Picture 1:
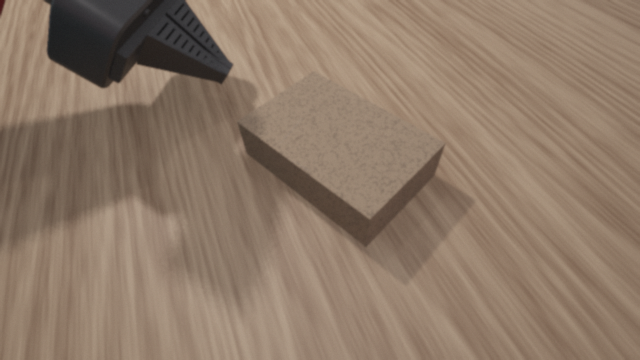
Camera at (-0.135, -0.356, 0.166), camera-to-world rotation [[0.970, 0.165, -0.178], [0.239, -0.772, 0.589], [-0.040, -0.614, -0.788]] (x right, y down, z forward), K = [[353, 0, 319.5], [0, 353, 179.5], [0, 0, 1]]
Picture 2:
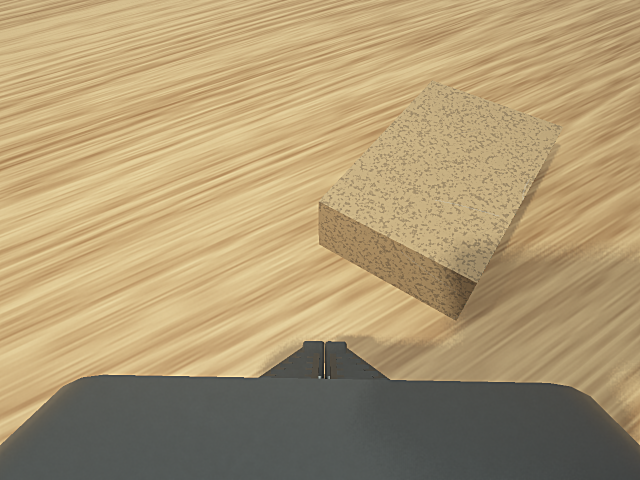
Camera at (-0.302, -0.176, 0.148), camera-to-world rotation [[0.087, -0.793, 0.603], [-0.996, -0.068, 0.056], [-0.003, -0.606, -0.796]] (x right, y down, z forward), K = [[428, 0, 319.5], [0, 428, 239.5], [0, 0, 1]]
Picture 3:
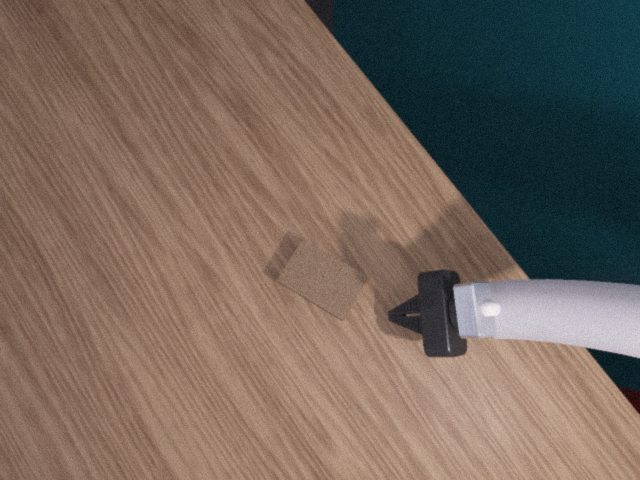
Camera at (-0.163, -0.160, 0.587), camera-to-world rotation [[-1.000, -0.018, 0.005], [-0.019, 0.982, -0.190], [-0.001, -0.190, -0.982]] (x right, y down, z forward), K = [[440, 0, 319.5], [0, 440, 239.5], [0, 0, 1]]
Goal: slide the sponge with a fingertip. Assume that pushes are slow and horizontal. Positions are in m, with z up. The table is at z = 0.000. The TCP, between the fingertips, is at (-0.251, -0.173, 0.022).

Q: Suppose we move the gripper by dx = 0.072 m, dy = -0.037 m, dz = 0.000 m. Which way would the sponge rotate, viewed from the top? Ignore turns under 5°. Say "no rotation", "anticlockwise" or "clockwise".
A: no rotation
